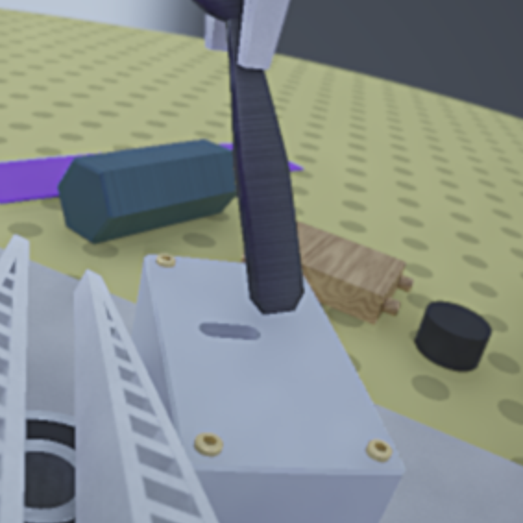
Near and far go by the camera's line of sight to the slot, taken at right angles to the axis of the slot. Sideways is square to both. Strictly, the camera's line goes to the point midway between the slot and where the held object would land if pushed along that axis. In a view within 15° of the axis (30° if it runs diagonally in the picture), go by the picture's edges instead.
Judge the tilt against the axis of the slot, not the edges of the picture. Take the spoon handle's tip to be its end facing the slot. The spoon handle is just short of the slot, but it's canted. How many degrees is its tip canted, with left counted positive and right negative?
-21°
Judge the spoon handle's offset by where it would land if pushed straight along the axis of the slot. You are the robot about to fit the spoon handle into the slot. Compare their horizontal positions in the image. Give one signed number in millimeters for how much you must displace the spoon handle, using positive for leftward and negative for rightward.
+10.1 mm
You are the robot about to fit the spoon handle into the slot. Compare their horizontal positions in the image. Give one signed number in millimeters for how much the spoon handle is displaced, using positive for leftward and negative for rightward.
-10.1 mm
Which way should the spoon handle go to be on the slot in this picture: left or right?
left
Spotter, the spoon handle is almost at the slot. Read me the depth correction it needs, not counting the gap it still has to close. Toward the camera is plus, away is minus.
+4.2 mm
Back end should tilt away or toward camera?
toward
